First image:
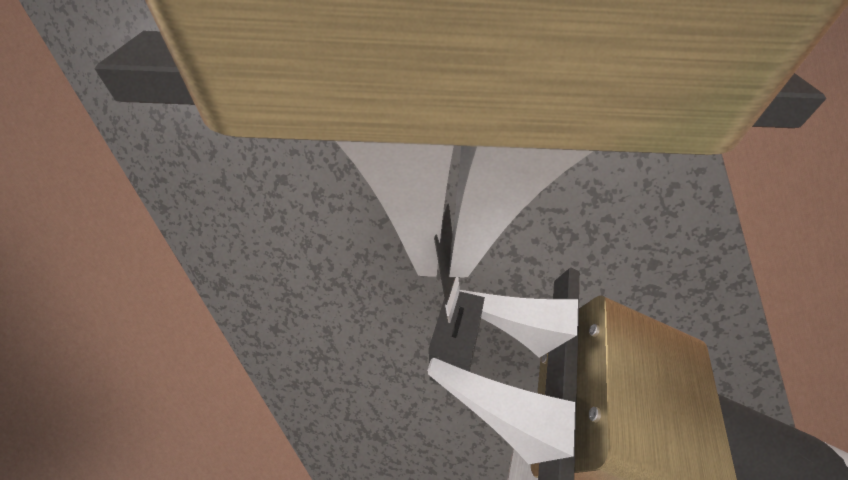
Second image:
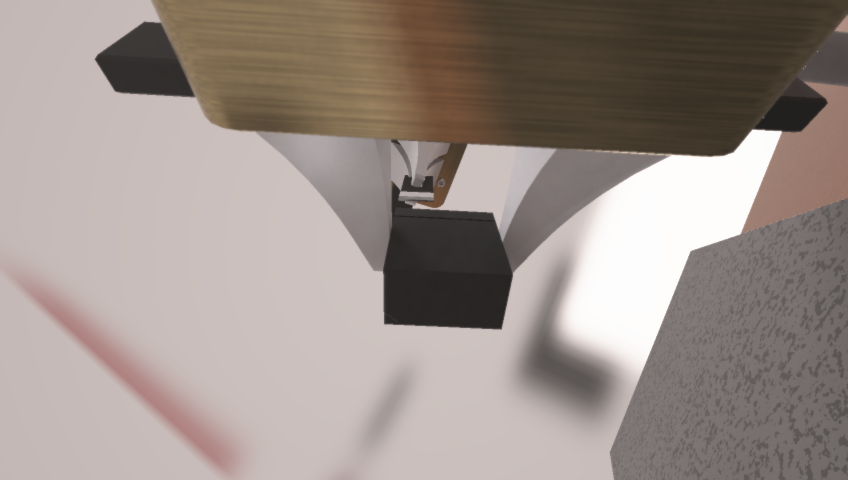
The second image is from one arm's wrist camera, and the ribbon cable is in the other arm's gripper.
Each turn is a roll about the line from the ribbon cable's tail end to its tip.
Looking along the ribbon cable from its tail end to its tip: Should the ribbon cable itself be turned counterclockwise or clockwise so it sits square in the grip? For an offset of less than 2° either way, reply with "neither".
counterclockwise

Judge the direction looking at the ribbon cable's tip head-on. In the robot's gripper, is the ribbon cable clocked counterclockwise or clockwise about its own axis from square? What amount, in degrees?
counterclockwise, 16°

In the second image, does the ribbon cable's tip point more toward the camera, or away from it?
toward

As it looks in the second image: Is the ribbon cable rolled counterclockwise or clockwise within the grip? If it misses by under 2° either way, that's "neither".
counterclockwise

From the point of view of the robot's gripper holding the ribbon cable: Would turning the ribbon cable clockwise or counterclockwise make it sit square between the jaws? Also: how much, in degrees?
counterclockwise, 16°
